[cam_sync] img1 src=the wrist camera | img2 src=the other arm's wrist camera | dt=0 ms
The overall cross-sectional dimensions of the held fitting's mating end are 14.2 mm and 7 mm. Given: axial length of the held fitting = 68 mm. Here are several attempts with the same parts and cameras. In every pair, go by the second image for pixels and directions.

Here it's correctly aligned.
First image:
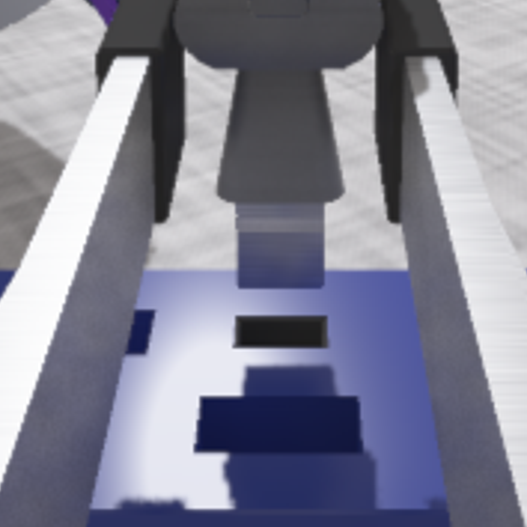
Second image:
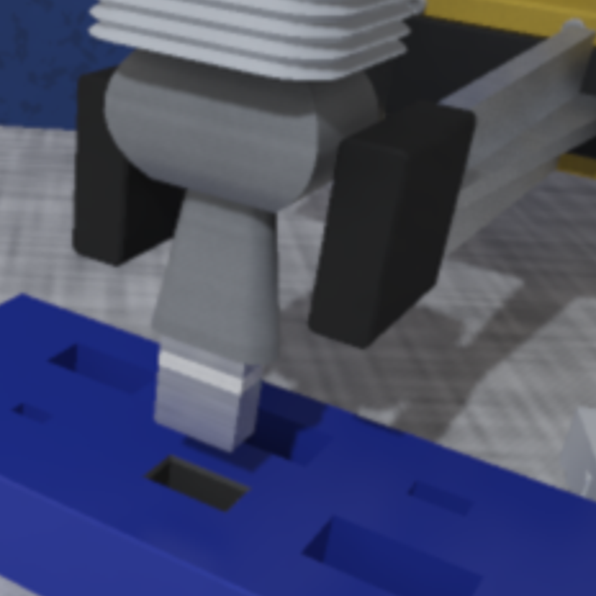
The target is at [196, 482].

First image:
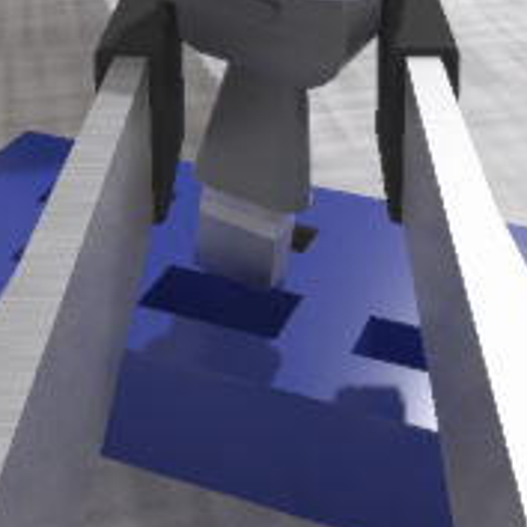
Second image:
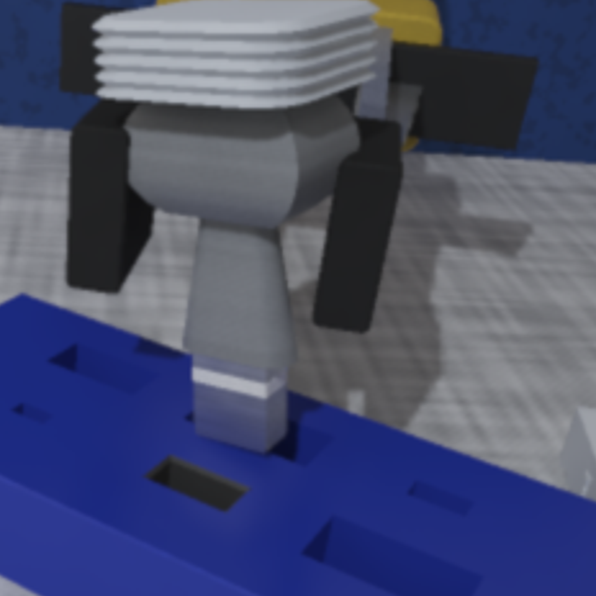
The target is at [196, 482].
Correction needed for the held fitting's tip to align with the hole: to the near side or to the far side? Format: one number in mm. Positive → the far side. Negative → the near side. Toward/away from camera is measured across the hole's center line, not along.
-13.6
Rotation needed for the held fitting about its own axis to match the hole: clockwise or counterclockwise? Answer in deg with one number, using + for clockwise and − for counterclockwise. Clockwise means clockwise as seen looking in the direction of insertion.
-3
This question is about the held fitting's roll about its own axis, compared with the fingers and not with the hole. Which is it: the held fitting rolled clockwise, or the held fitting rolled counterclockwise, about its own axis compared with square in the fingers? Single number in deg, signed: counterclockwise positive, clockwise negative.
-24
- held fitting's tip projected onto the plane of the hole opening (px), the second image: [238, 443]
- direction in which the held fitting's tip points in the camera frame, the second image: [0.05, 0.88, 0.48]

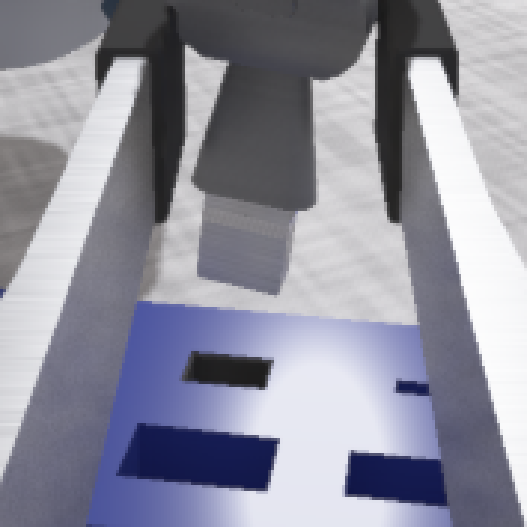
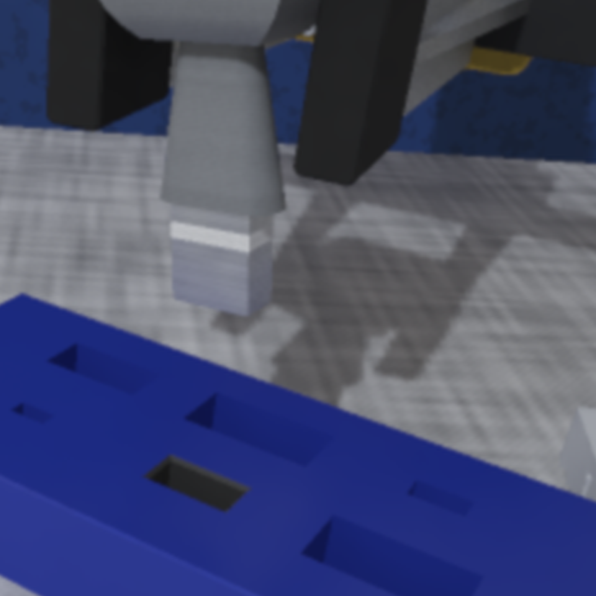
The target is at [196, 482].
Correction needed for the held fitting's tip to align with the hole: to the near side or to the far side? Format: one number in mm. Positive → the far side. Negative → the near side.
-12.4
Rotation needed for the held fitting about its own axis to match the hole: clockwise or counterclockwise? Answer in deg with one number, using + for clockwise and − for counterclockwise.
-4
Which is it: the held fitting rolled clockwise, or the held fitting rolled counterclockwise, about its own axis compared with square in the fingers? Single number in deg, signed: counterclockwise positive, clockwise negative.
-12
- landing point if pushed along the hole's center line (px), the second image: [204, 442]
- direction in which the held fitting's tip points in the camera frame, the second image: [0.04, 0.87, 0.50]

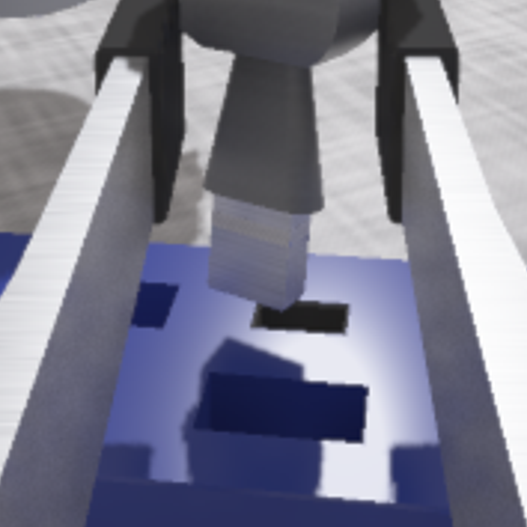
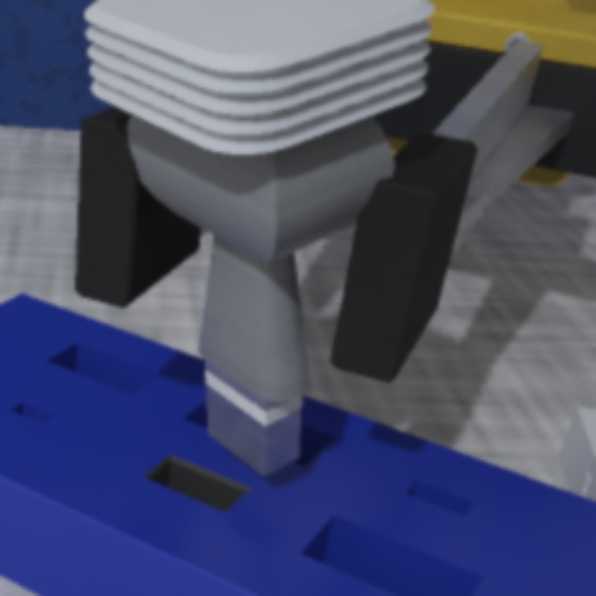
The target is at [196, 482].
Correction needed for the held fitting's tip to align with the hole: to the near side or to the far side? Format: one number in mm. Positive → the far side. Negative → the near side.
-1.6
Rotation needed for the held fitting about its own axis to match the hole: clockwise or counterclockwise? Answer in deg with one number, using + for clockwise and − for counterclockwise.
-21
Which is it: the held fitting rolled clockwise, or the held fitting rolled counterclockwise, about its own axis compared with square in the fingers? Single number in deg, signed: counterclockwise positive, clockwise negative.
-28
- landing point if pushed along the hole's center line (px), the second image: [246, 484]
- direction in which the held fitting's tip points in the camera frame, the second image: [0.06, 0.77, 0.64]

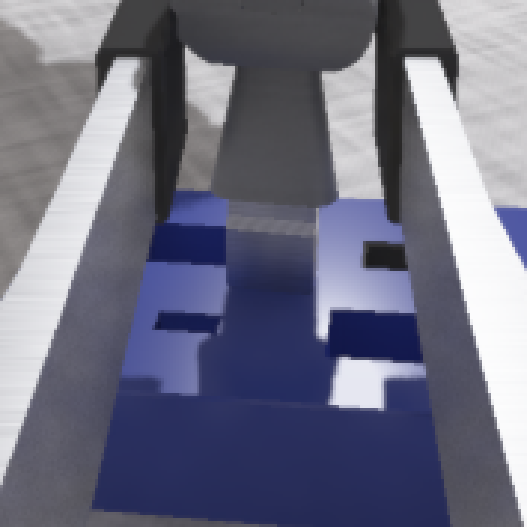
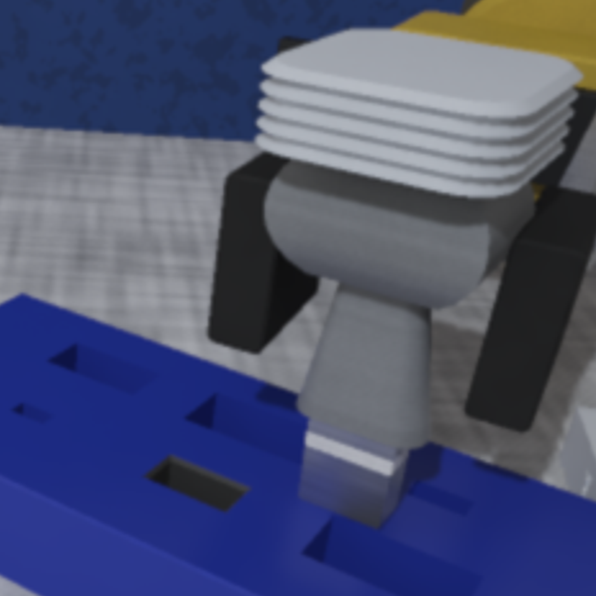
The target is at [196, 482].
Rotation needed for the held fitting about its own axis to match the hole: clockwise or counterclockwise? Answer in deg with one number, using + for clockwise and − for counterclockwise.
-1
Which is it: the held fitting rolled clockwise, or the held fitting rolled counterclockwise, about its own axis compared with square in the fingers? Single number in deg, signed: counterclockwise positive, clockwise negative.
-7
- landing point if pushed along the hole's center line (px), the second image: [346, 505]
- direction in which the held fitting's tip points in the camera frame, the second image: [-0.04, 0.83, 0.56]
